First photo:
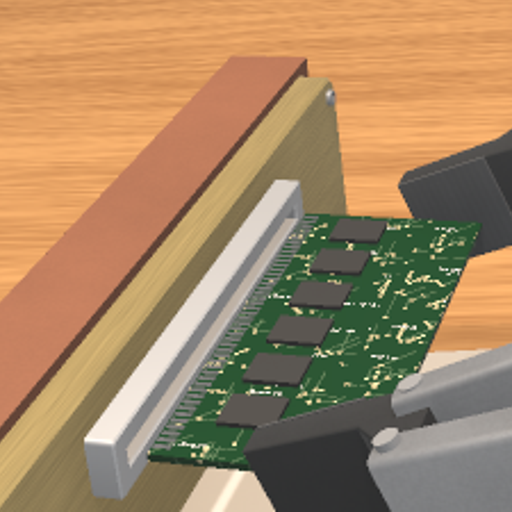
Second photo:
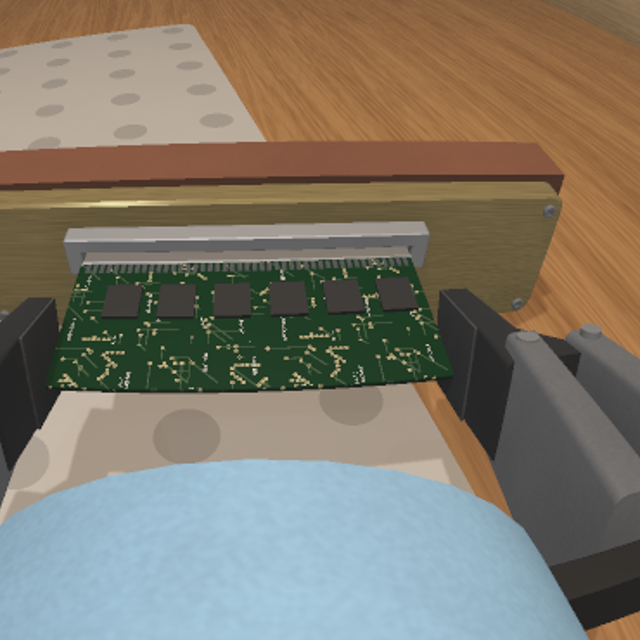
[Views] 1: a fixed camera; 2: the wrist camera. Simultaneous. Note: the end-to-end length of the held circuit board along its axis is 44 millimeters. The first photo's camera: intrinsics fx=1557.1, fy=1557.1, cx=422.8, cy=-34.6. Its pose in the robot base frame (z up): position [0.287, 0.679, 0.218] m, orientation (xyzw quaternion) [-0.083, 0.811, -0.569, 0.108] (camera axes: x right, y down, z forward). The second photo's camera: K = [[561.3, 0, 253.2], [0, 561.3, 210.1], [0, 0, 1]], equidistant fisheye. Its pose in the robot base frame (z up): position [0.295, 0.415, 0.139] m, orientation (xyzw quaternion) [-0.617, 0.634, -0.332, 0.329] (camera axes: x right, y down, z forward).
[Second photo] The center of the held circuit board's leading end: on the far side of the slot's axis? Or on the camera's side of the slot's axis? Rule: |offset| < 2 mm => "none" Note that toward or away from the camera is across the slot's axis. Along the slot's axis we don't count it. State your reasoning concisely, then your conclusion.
The second photo: leading end at (246, 263), slot at (246, 256)
The first photo: leading end at (236, 321), slot at (223, 319)
Let g be the gap along the axis, d the offset away from the second photo's camera, and s the offset to the right in the second photo
s ≈ -0.3 mm
In the second photo it looks 2.0 mm out along the axis: 0.63 g + 0.78 d = 2.0
In the first photo it looks 2.7 mm out along the axis: 0.93 g + 0.21 d + 0.31 s = 2.7
Solving: g = 3.0 mm, d = 0.2 mm
Final answer: none
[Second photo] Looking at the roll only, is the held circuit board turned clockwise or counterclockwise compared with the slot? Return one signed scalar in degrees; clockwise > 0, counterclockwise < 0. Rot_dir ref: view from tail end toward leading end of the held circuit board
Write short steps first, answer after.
Across its leading end, its midline runs from (89, 266) to (402, 258)
Matched to the slot, that would run from (89, 266) to (402, 258)
So it's rolled about 0°
Final answer: 0
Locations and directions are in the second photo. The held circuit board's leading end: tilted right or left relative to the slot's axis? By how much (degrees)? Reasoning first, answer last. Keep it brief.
Leading end at (246, 263)
30 mm back along its center line: (248, 345)
If it were straight, that would be at (247, 345)
The difference has a component of 0.8 px right
At about 4.28 px/mm, that's 0.8 / 4.28 = 0.2 mm
Its tail end leans asin(0.2 / 30) = 0° that way
Final answer: 0 degrees
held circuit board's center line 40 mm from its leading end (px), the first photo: (417, 334)
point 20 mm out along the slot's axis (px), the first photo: (312, 325)
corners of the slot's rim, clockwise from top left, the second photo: (84, 254), (409, 247), (407, 256), (86, 262)
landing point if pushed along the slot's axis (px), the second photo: (245, 257)
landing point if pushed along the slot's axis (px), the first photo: (223, 320)
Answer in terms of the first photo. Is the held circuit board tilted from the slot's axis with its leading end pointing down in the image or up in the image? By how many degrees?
0 degrees
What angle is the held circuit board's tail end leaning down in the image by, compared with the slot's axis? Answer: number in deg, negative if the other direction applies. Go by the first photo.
0
